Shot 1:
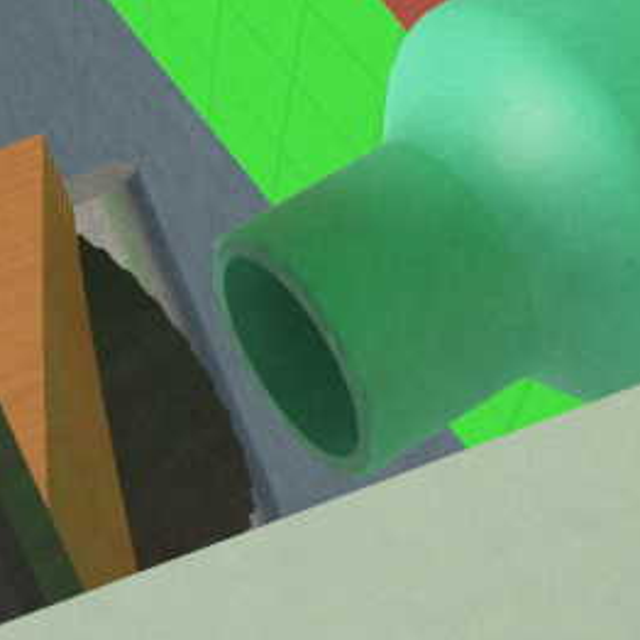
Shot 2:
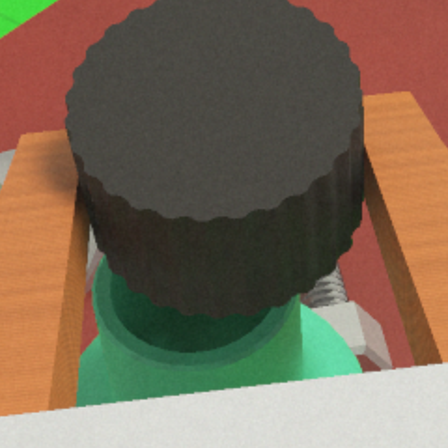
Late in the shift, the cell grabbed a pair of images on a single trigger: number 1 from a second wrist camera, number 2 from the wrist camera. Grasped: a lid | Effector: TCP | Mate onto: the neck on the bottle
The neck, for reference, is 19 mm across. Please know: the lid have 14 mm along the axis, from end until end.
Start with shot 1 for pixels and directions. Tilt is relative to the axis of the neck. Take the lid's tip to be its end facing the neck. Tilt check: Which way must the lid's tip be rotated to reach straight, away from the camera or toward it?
The tip must be rotated 5° toward the camera.
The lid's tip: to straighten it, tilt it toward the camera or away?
Toward, by 5°.
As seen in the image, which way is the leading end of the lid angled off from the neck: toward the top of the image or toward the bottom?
top
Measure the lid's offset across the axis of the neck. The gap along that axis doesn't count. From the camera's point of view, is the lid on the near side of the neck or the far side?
The near side.
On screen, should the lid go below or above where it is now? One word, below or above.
below
